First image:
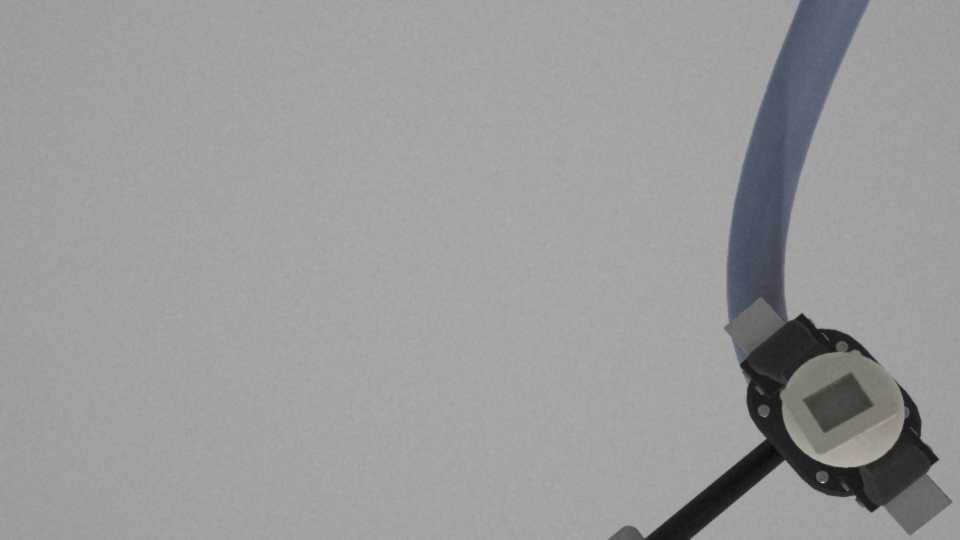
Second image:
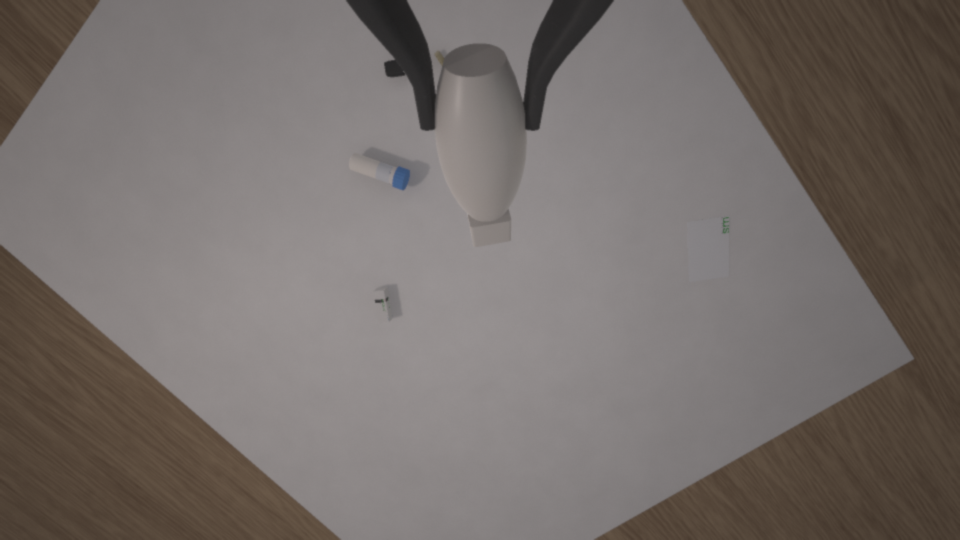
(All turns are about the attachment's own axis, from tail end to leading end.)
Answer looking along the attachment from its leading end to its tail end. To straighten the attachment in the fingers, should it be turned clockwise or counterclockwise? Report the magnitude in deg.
counterclockwise, 9 degrees
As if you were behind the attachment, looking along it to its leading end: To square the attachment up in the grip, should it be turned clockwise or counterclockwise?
clockwise
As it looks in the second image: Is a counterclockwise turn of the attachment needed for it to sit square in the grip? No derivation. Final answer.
no
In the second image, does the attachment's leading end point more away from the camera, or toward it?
away
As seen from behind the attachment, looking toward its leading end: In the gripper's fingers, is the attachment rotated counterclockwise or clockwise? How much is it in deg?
counterclockwise, 9 degrees
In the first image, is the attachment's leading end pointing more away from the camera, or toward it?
toward
